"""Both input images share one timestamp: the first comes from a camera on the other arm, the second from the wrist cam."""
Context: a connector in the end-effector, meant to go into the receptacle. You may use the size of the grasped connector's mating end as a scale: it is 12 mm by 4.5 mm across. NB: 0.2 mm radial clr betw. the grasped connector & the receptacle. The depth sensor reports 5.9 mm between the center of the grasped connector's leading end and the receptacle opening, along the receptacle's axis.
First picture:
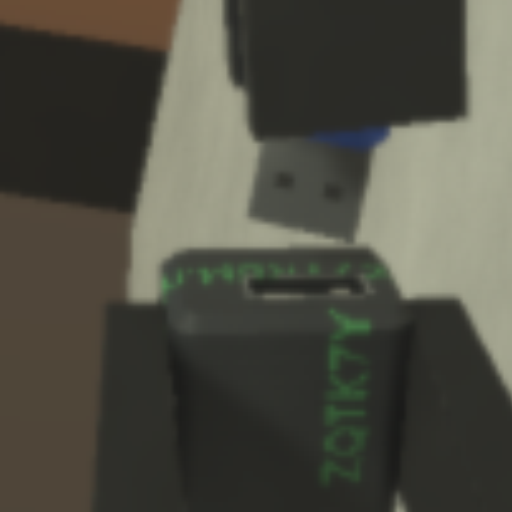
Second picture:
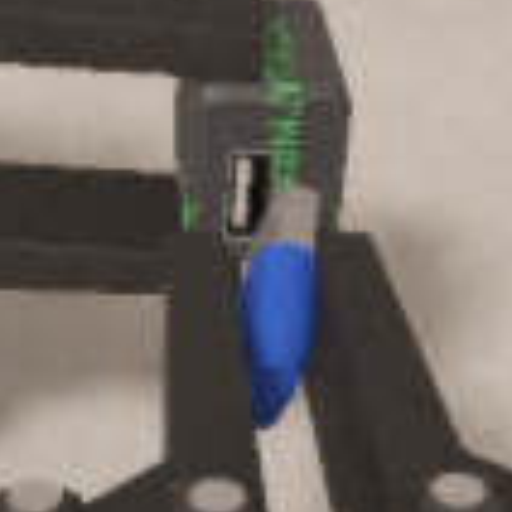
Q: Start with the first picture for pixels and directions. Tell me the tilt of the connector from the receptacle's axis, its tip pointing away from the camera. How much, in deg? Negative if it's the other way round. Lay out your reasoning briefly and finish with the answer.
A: If it were straight, the connector would be seen about 68° from end-on
It's seen about 60° from end-on
Its back end leans 68 - 60 = 8° towards the camera, so its tip points away from the camera
Answer: 8

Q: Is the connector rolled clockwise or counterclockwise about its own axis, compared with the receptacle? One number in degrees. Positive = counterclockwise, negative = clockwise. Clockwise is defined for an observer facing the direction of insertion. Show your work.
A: Across its tip, its midline runs from [249, 209] to [356, 235]
Matched to the receptacle, that would run from [248, 217] to [356, 226]
So it's rolled about 18° clockwise
Answer: -18

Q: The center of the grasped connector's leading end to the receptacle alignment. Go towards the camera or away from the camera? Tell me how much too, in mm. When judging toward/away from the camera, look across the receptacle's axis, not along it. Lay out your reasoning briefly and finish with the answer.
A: The first picture: tip at [302, 222], receptacle at [306, 285]
The second picture: tip at [283, 220], receptacle at [249, 195]
Let g be the gap along the axis, d the offset away from the first picture's camera, and s the offset to the right in the first picture
s ≈ -0.8 mm
In the first picture it looks 6.9 mm out along the axis: 0.91 g + 0.41 d = 6.9
In the second picture it looks 3.7 mm across the axis (right is positive): 0.93 d - 0.37 s = 3.7
Solving: g = 5.9 mm, d = 3.7 mm
Answer: Towards, 3.7 mm

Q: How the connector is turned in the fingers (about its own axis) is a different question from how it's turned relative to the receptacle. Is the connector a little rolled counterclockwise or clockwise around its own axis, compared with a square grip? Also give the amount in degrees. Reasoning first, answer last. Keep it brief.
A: Across its tip, its midline runs from [249, 209] to [356, 235]
Square in the fingers, that would run from [248, 217] to [356, 226]
So it's rolled about 17° clockwise
Answer: Clockwise, 17°

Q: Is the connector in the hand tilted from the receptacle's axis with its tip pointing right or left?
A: Left

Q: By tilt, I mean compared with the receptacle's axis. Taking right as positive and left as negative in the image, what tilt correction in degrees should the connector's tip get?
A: 8°
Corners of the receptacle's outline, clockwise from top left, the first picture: [246, 278], [359, 274], [368, 293], [252, 297]
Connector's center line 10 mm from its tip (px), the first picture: [319, 142]
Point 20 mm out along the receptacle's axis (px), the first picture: [314, 109]
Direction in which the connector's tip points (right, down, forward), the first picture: [-0.12, 0.92, 0.38]
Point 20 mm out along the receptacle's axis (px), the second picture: [264, 285]
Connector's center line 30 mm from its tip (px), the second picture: [263, 389]
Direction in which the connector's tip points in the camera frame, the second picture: [0.15, -0.46, 0.88]
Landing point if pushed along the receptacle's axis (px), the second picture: [278, 195]
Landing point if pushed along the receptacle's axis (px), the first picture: [300, 272]

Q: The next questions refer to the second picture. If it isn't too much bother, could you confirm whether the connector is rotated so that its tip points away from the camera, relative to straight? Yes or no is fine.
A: No

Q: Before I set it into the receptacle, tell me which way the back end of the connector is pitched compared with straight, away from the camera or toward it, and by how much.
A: Away from the camera by 4°
